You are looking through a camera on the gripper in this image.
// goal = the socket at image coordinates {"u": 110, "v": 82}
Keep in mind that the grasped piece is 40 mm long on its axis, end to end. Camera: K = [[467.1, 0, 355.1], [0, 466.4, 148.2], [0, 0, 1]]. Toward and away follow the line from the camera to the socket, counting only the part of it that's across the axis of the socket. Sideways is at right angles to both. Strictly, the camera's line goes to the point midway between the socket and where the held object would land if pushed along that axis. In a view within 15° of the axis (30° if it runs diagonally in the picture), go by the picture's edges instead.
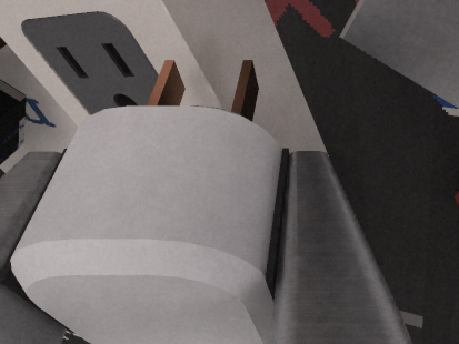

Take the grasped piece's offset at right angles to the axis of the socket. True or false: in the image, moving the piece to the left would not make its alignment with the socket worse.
True
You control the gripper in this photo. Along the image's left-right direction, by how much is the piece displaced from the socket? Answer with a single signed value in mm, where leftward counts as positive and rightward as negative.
-15.8 mm
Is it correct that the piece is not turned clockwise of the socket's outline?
No
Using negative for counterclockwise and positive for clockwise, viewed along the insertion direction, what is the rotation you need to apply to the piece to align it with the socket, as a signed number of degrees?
-15.4°
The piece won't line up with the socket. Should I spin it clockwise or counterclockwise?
Spin it 15.4° counterclockwise.
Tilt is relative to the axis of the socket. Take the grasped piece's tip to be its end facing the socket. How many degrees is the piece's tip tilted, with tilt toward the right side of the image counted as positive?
-14.6°
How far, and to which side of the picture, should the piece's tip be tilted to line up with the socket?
14.6° to the right
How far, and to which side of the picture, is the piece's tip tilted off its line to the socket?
14.6° to the left
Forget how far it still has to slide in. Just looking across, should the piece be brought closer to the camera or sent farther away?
farther away
